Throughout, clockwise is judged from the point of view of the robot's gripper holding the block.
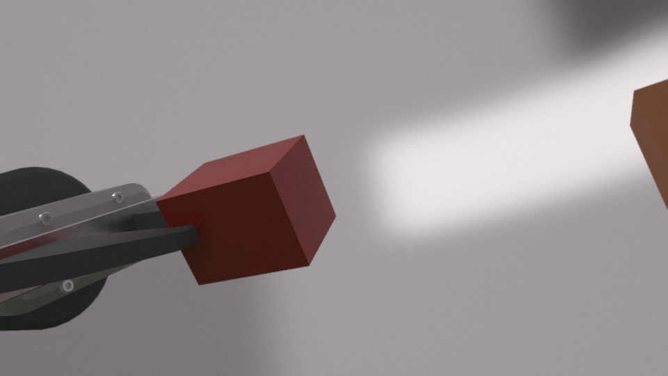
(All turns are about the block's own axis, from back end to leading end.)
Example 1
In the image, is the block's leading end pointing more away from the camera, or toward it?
toward
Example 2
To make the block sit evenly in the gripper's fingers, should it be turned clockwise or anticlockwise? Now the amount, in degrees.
anticlockwise, 14°
